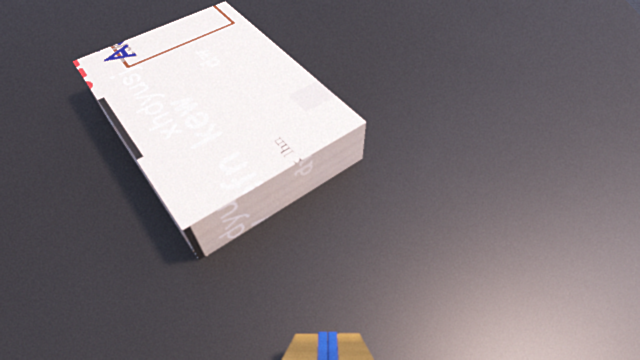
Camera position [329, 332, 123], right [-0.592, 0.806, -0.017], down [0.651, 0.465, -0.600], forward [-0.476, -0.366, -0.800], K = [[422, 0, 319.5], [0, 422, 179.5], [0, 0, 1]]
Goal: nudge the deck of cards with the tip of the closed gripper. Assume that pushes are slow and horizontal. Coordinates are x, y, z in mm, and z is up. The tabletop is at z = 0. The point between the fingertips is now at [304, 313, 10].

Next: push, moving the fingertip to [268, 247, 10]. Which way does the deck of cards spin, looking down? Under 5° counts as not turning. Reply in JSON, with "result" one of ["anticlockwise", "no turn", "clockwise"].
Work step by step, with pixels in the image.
The push goes from [327, 345] to [235, 148].
In the image, it goes mostly up.
The center of mass is at [214, 108].
The push's line passes through the center of mass.
Pushing up, through the center of mass, slides it with almost no turn.
Answer: {"result": "no turn"}
